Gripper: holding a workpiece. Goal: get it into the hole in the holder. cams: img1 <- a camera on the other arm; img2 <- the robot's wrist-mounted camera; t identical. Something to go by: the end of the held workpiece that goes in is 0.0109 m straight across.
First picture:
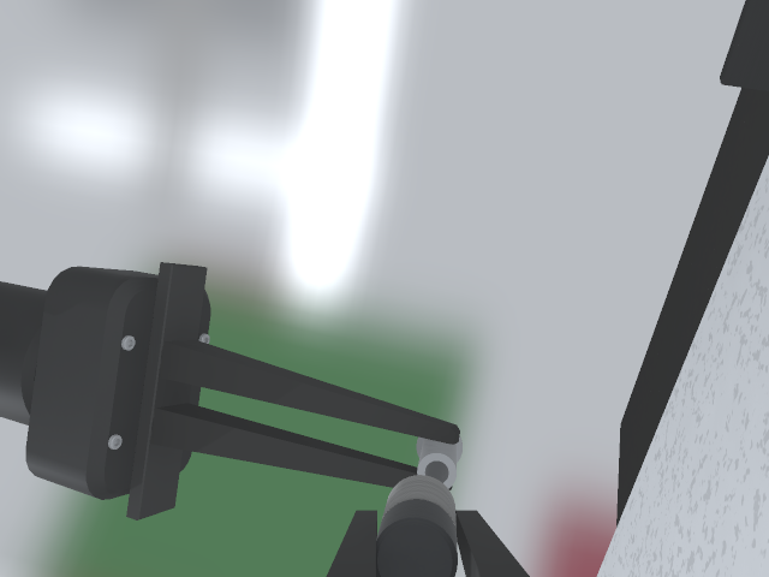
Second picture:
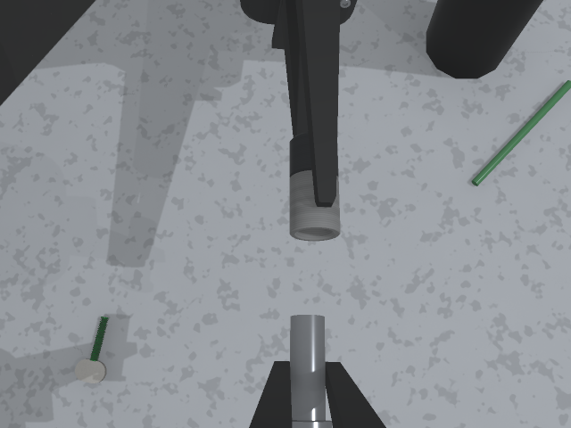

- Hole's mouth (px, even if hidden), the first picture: (420, 509)
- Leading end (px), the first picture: (436, 472)
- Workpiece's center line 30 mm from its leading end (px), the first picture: (439, 448)
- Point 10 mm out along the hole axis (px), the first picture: (422, 497)
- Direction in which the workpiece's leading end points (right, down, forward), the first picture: [-0.10, 0.01, -1.00]
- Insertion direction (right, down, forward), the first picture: [-0.08, 0.00, -1.00]
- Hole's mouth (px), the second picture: (315, 234)
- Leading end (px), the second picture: (307, 316)
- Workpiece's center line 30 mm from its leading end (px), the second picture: (307, 417)
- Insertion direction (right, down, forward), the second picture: [0.00, -0.95, 0.32]
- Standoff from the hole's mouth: 26 mm
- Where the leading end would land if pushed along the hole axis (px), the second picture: (306, 237)
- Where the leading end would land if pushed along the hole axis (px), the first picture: (435, 500)
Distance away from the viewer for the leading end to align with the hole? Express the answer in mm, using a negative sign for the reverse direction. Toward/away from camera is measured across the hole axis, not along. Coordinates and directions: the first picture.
3
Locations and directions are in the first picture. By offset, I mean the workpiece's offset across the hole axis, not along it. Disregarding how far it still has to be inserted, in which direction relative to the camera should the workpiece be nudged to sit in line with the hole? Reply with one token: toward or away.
away
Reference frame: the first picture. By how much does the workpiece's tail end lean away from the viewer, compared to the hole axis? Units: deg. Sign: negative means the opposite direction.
-1
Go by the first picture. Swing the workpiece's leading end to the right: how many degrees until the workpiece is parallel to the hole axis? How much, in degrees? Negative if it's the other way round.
1
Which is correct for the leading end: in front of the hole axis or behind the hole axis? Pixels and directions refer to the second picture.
Behind
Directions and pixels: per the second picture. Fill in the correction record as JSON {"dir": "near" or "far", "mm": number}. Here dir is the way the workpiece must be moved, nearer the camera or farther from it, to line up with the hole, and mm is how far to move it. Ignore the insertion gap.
{"dir": "near", "mm": 3}
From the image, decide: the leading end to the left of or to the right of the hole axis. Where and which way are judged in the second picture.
Left
